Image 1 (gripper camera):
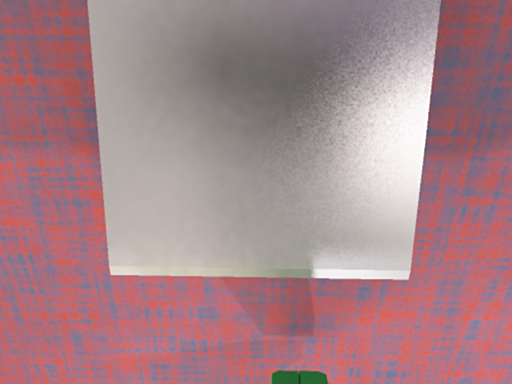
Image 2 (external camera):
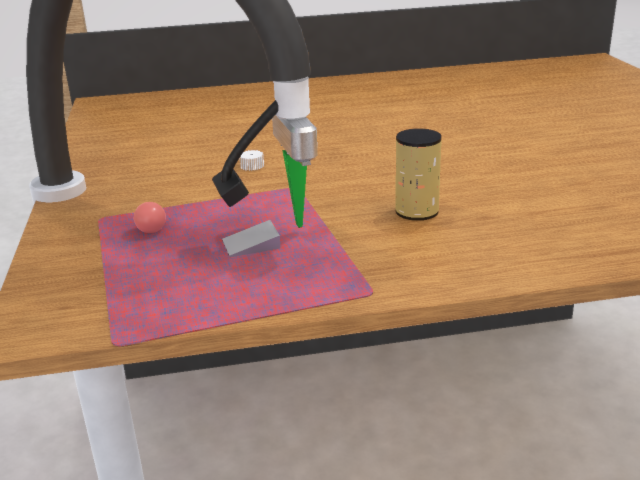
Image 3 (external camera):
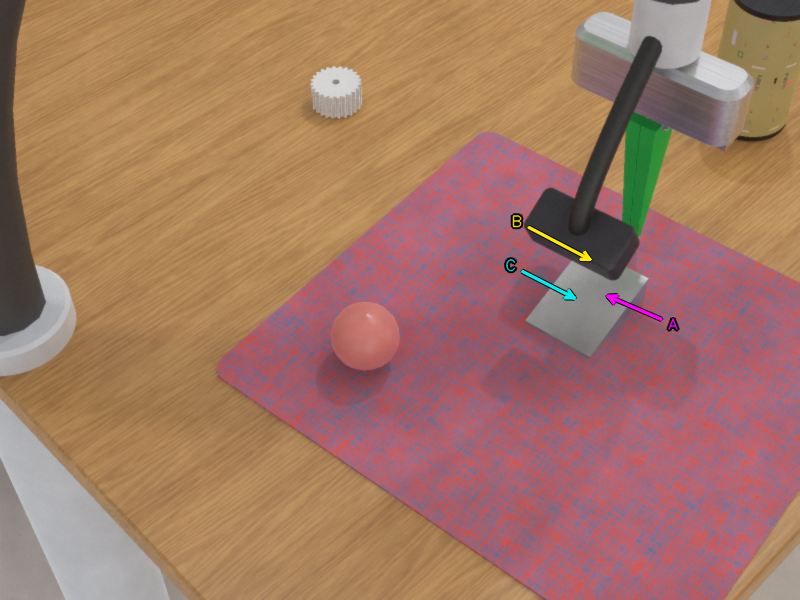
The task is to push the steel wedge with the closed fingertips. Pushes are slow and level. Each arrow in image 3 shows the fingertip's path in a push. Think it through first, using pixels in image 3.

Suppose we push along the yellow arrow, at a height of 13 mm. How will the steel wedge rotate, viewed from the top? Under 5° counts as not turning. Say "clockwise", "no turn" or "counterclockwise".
Center of mass: [593, 296]
Path: [529, 227] to [589, 259]
Looking along the push, its line passes 25 mm left of the center of mass.
Pushing on the left turns it clockwise.
Answer: clockwise
